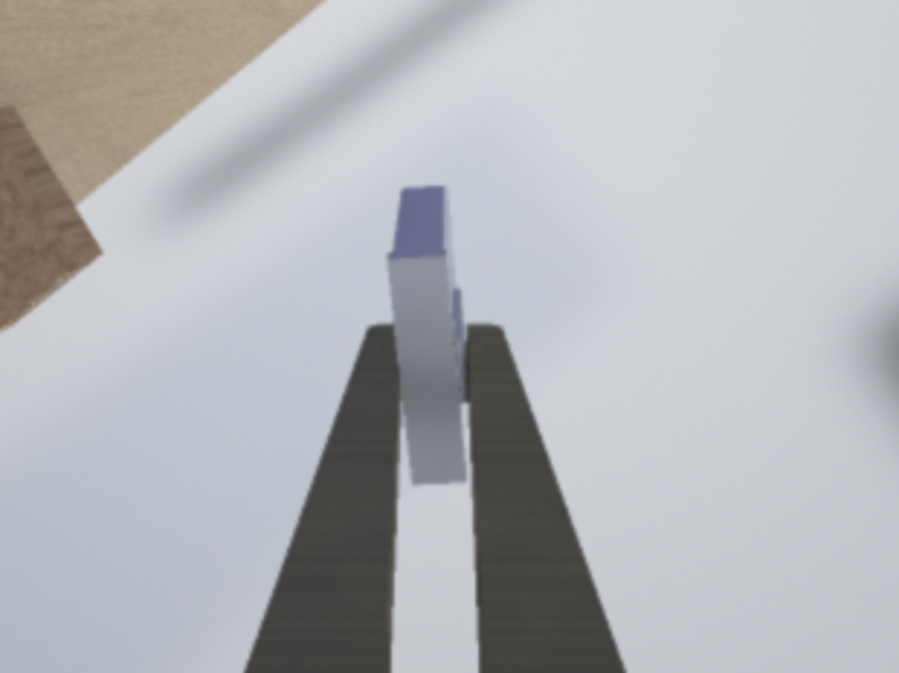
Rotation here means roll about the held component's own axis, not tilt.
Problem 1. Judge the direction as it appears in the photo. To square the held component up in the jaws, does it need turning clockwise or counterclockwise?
Clockwise
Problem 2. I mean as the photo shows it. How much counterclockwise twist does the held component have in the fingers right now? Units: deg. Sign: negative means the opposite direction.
+5
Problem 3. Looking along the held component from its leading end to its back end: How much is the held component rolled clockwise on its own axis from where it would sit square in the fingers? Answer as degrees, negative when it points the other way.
+5
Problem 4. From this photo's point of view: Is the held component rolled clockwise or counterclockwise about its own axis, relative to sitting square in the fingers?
Counterclockwise
